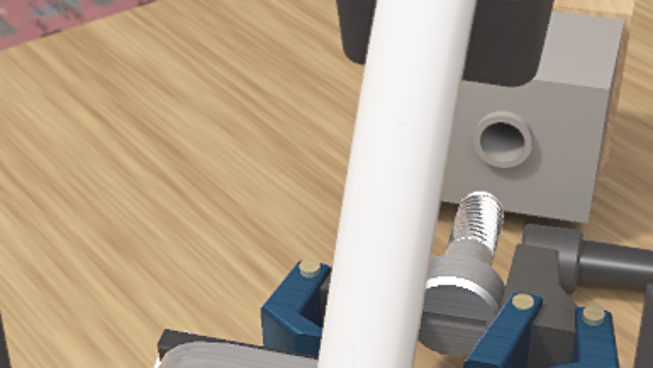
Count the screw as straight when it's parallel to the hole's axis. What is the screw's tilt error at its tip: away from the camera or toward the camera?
The tip is off by 3° away from the camera.
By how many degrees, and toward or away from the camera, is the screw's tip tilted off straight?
3 degrees, away from the camera.
